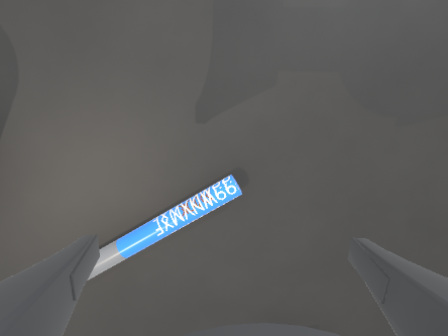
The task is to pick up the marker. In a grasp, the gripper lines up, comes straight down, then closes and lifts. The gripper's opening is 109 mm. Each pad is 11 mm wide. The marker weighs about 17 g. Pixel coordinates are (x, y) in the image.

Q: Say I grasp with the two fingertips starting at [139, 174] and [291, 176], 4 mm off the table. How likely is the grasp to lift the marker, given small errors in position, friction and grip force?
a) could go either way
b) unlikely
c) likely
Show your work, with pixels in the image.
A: Way in: clear.
The fingers overlap it by 12 mm from their tips.
They meet a corner or a slope.
That's too steep for friction to hold.
Answer: b
